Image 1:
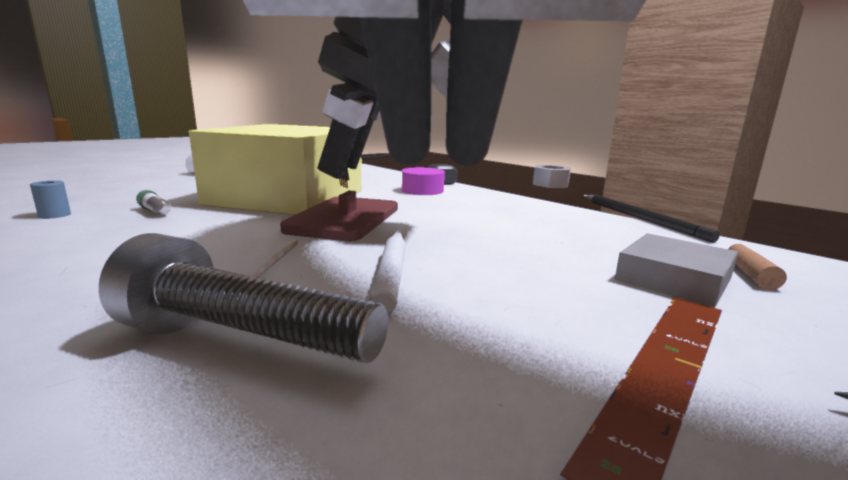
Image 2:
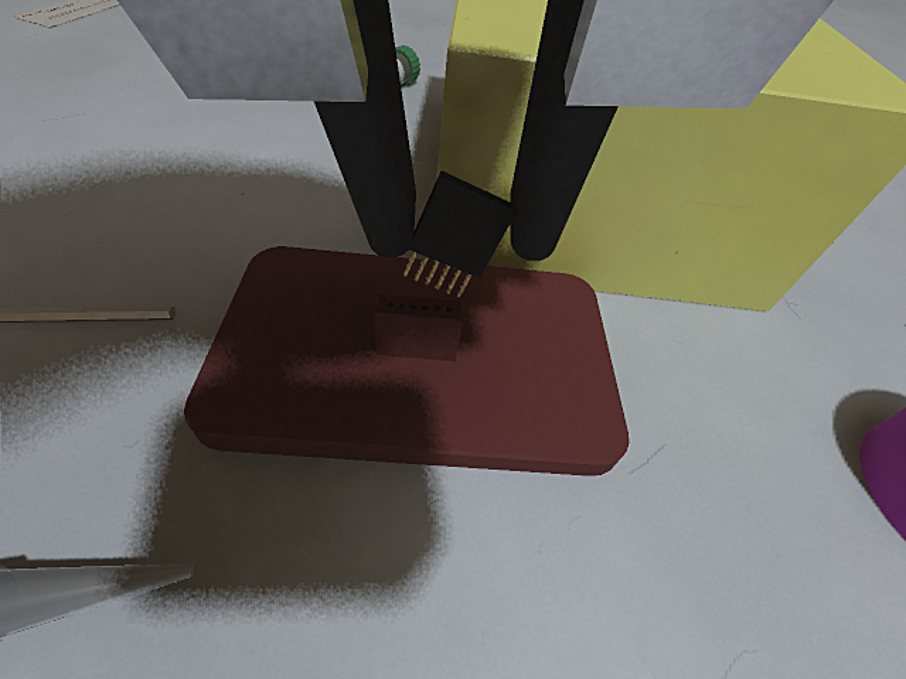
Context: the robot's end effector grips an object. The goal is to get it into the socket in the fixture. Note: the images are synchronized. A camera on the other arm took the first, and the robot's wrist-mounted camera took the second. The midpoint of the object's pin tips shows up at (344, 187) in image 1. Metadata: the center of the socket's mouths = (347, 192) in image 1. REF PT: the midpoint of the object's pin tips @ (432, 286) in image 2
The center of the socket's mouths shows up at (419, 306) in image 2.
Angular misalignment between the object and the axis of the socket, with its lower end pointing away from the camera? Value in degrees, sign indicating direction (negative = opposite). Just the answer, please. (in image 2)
-17

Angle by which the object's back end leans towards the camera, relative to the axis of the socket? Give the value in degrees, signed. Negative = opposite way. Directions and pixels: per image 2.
-17

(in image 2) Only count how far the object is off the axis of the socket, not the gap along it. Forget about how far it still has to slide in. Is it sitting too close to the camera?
No

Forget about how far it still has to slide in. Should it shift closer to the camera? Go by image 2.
Yes

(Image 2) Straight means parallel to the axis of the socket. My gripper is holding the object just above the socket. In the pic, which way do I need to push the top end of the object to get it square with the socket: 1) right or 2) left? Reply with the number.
2

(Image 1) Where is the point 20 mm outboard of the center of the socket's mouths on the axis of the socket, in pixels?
(346, 166)

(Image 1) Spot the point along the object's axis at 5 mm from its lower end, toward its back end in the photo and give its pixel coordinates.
(343, 180)

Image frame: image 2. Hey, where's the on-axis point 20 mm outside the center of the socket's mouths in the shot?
(424, 233)

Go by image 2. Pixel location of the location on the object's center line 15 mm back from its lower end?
(462, 225)

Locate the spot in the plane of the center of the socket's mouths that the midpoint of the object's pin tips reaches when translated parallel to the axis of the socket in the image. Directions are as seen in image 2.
(431, 296)

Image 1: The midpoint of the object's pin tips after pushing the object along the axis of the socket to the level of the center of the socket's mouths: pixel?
(344, 191)

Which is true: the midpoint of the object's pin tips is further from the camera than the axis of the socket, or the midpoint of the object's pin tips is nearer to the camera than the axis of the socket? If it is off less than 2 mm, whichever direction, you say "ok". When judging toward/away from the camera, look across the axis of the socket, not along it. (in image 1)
further

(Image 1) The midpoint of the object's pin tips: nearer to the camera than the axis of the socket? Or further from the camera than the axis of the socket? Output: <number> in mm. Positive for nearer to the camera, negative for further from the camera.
-3
